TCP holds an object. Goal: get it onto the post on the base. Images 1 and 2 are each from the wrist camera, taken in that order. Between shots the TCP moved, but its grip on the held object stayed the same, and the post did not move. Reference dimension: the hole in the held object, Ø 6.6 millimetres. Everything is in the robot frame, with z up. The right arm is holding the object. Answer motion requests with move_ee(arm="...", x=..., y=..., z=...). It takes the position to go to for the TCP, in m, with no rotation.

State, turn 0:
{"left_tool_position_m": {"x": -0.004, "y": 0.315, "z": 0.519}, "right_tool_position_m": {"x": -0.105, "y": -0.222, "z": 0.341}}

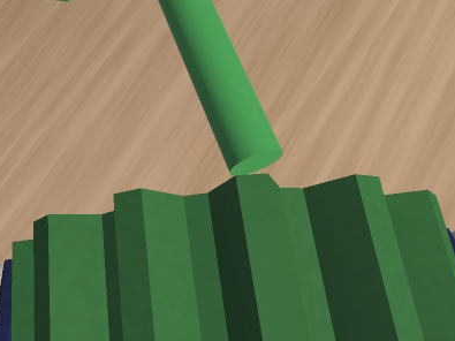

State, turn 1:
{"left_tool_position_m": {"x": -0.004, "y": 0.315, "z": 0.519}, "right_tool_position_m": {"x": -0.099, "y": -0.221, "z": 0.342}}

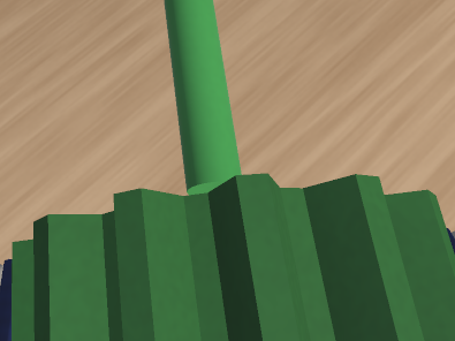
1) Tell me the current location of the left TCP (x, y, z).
{"x": -0.004, "y": 0.315, "z": 0.519}
